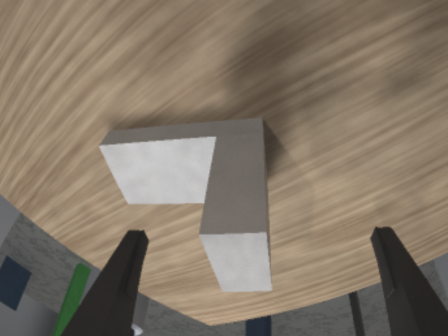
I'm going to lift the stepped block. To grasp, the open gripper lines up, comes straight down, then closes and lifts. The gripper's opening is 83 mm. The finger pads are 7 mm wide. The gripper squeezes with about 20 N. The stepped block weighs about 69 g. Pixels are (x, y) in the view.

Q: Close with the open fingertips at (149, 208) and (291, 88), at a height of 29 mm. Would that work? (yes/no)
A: no
